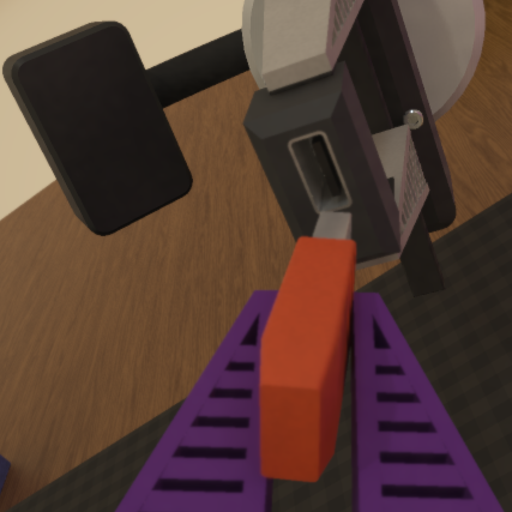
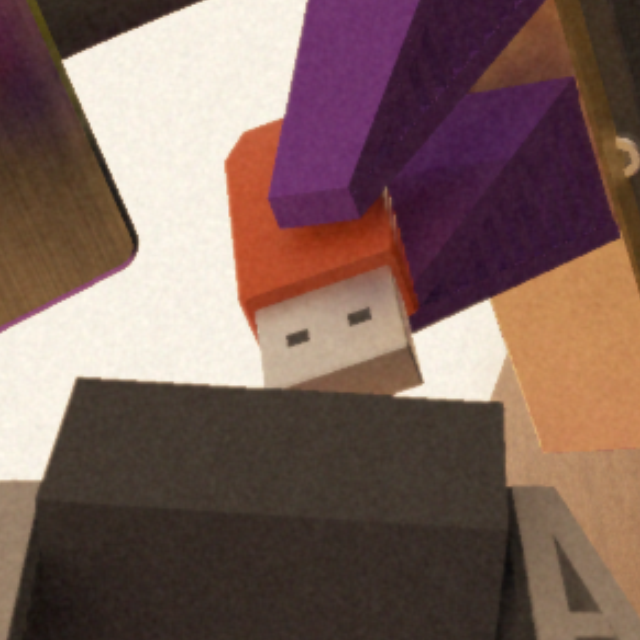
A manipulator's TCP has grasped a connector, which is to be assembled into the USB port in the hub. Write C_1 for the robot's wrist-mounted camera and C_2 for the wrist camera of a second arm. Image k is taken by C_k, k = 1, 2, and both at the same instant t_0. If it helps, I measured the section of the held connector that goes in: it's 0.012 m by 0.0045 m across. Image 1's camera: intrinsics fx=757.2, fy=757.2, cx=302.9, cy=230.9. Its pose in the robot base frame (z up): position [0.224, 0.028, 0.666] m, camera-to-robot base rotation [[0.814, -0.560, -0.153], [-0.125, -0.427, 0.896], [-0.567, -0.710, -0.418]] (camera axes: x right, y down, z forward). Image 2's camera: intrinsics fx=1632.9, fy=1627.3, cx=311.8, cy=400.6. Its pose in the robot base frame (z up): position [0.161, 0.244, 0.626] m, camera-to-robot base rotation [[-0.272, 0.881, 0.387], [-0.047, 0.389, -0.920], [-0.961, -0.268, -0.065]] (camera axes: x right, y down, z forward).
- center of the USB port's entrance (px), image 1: [320, 174]
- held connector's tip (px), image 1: [335, 249]
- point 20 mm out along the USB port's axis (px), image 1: [311, 243]
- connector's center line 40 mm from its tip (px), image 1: [294, 413]
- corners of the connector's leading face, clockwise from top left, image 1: [320, 210], [351, 212], [348, 287], [318, 285]
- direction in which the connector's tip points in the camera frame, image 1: [0.14, -0.38, 0.92]
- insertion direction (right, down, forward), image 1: [0.08, -0.52, 0.85]
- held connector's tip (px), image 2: [345, 389]
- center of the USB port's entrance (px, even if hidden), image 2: [235, 463]
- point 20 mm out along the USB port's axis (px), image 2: [262, 315]
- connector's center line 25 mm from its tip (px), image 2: [315, 230]
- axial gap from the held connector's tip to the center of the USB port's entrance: 10 mm
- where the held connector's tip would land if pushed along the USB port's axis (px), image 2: [336, 472]
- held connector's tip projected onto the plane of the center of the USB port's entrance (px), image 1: [338, 214]
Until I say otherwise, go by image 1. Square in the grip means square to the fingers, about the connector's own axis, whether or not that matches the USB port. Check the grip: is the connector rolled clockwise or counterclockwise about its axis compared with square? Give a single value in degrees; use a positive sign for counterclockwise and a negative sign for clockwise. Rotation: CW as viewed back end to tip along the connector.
0
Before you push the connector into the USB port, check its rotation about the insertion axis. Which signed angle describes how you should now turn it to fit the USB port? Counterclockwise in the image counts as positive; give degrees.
+21°
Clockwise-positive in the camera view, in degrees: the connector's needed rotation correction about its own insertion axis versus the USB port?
-21°
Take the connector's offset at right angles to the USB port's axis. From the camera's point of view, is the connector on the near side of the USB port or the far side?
The far side.
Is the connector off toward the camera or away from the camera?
away from the camera
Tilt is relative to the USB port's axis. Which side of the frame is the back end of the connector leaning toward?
Left
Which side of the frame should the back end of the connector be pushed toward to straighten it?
Right
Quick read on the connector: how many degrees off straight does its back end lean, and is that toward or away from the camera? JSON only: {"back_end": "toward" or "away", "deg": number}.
{"back_end": "toward", "deg": 9}
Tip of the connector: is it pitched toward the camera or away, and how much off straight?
Away, 9°
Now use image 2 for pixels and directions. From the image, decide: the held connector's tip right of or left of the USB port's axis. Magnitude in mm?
right, 7 mm
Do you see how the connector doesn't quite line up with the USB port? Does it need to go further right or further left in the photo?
It needs to go further left.
